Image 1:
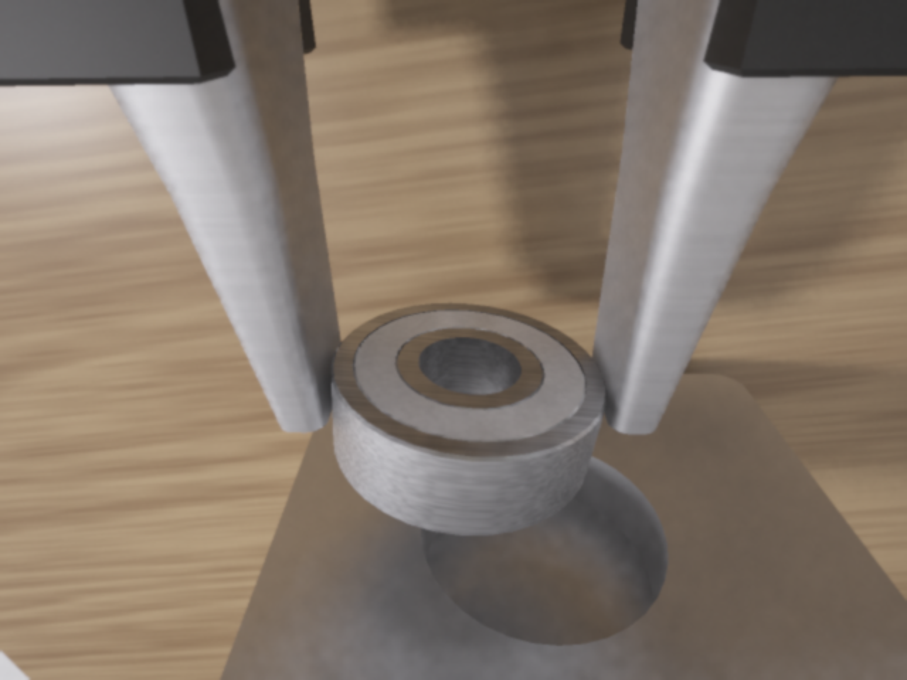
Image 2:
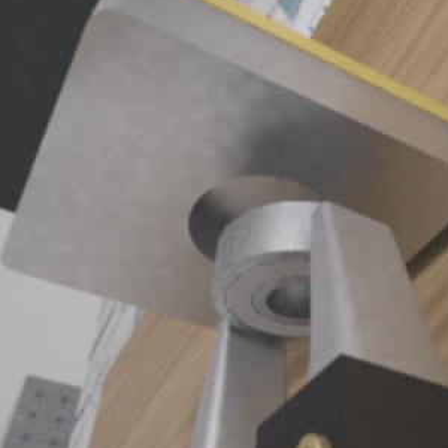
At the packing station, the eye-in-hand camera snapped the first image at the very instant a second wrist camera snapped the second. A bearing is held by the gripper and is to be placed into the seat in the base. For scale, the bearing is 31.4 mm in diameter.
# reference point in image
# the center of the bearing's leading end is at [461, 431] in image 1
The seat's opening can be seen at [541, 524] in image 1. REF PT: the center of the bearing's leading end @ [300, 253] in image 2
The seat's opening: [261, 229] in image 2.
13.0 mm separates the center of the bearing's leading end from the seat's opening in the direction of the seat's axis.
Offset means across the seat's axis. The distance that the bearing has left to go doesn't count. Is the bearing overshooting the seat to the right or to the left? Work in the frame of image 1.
left
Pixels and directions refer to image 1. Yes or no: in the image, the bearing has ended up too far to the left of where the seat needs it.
Yes
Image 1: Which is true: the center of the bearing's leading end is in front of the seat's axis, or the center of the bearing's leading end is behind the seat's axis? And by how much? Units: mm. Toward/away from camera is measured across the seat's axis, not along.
Behind, 2 mm
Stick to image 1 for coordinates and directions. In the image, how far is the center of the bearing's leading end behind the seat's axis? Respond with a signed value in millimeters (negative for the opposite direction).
2
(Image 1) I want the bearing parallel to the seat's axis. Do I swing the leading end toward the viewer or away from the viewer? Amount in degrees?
Away, 1°
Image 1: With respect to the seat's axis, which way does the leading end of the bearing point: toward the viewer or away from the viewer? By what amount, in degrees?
Toward, 1°
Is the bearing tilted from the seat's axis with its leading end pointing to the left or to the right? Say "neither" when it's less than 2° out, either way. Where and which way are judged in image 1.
Left
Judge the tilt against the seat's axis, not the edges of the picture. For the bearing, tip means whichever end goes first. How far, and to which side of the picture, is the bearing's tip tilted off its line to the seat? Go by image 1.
5° to the left
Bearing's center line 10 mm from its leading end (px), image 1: [469, 365]
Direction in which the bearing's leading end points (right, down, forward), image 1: [-0.08, 0.86, 0.51]
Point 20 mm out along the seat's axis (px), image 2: [258, 308]
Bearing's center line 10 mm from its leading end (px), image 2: [298, 301]
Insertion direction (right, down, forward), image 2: [-0.02, -0.62, 0.78]
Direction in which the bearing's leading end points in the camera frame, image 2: [0.02, -0.69, 0.72]
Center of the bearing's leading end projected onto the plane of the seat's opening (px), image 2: [298, 204]
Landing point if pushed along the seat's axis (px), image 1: [462, 503]
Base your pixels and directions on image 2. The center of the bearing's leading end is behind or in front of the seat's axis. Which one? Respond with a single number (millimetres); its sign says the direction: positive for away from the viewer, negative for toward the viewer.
-8
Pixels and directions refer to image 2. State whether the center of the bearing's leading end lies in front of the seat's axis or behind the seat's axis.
In front
